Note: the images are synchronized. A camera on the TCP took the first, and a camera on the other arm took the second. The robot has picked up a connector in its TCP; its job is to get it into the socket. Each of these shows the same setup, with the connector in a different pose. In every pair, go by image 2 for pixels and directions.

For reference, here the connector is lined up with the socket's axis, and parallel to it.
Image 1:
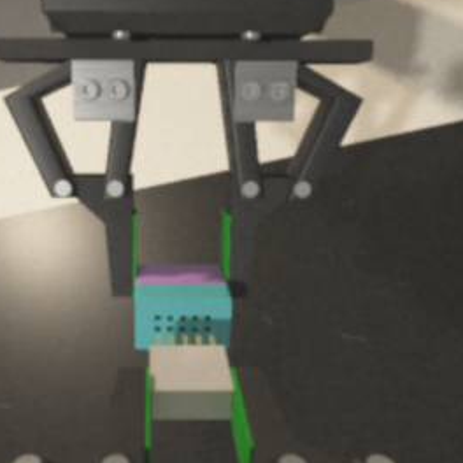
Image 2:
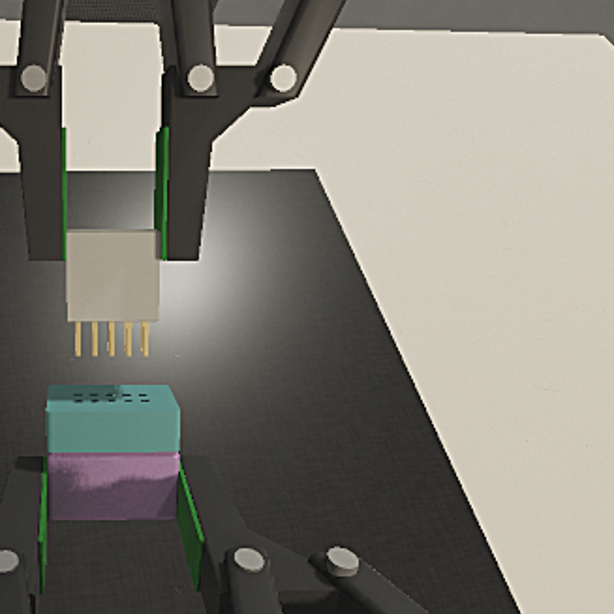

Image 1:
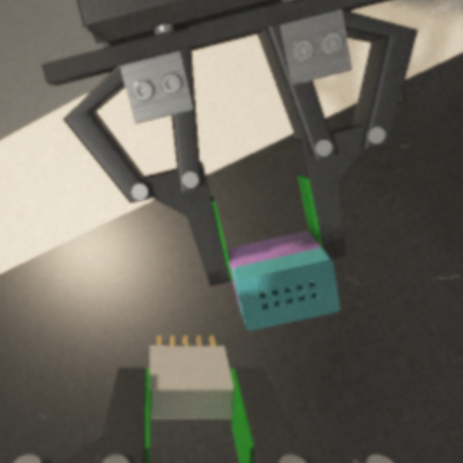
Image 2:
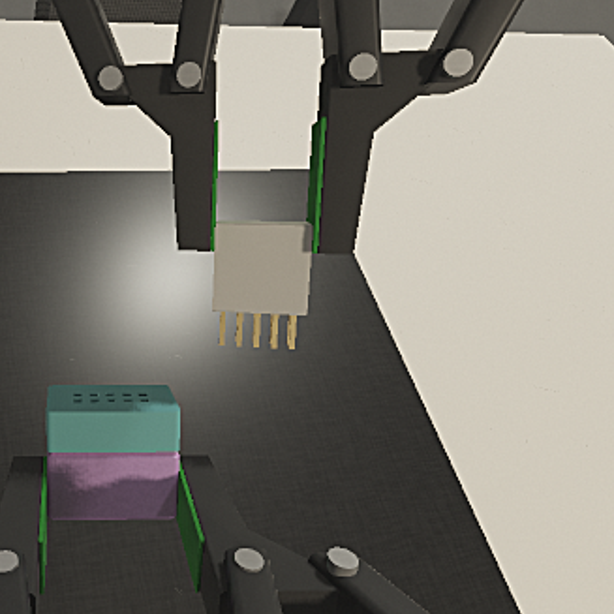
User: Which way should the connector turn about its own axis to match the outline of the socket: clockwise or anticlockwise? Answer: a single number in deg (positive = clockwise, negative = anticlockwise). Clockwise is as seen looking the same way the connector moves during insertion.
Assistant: -14

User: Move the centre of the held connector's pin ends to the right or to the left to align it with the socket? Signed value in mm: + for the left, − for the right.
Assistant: 29.9

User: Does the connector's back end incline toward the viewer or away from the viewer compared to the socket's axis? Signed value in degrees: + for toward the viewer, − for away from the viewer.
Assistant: 1
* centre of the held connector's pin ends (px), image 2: [255, 344]
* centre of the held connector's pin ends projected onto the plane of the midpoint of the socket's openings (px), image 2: [253, 395]

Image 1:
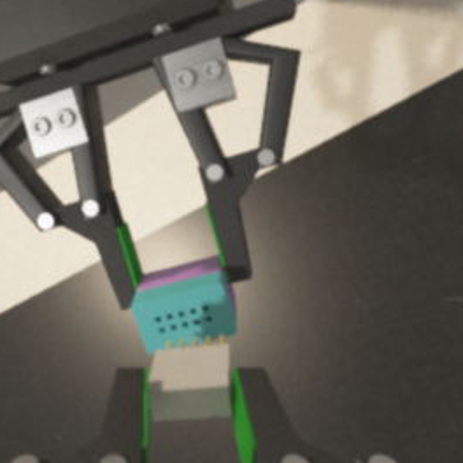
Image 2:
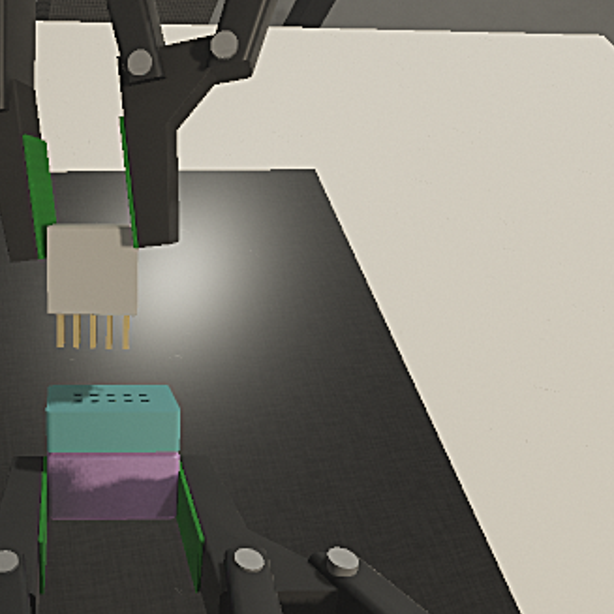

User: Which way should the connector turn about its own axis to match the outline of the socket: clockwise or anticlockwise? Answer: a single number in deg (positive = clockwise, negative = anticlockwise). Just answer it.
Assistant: -8

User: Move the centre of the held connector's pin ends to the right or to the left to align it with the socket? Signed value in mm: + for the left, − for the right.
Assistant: -3.8

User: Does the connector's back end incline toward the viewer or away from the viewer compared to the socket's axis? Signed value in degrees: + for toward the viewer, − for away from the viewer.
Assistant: 0
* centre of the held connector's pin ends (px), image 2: [93, 345]
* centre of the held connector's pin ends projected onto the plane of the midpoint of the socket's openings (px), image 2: [93, 392]

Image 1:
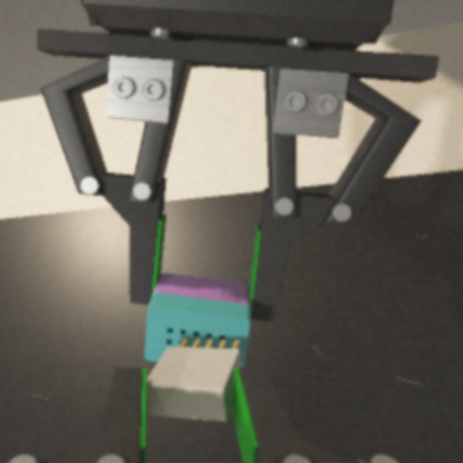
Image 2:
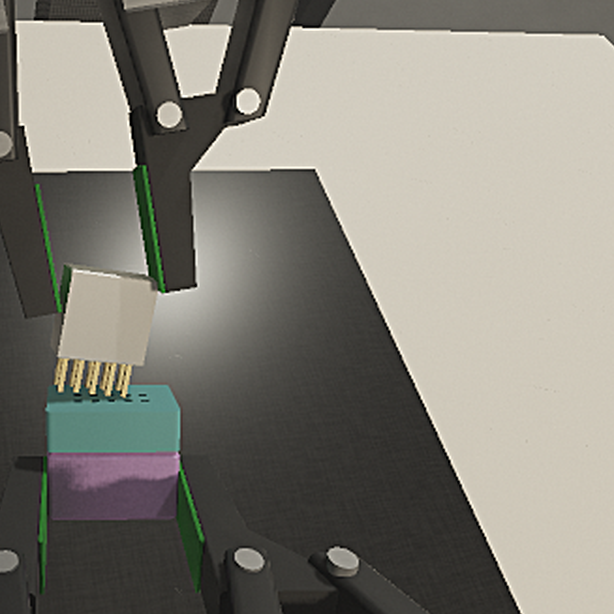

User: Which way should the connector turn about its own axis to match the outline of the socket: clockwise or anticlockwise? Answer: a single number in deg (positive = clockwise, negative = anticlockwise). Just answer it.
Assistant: 13

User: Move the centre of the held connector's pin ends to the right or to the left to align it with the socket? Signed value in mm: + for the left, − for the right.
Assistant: -4.6
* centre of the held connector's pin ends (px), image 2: [89, 389]
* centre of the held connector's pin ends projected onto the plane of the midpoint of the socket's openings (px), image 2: [89, 396]
